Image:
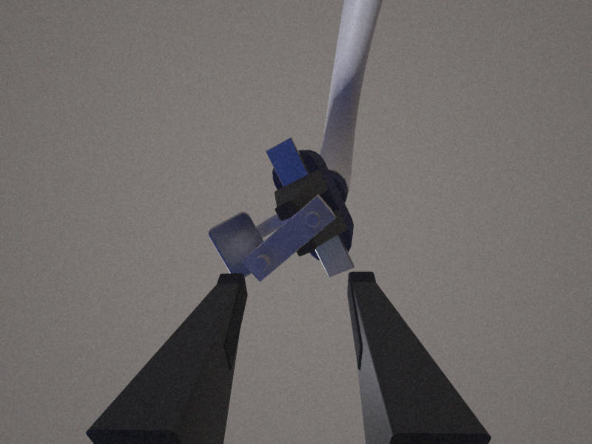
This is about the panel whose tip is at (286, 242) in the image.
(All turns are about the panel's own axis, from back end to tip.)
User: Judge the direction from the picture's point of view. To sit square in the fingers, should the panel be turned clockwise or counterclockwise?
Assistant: clockwise
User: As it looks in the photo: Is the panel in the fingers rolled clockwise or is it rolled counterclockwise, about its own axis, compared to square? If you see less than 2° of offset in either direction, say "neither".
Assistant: counterclockwise
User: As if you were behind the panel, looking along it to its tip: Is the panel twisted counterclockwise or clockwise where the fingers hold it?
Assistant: clockwise
